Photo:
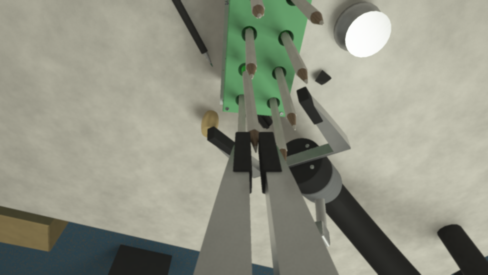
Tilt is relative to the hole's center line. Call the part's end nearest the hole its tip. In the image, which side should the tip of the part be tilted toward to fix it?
Right

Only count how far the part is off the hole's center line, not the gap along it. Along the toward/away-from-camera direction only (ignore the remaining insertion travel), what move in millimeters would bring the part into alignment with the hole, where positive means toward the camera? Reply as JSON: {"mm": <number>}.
{"mm": -7.9}

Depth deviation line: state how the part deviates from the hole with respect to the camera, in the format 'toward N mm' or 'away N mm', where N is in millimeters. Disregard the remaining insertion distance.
toward 7.9 mm

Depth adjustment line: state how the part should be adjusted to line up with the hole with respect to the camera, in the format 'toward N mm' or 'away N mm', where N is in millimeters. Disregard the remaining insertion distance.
away 7.9 mm
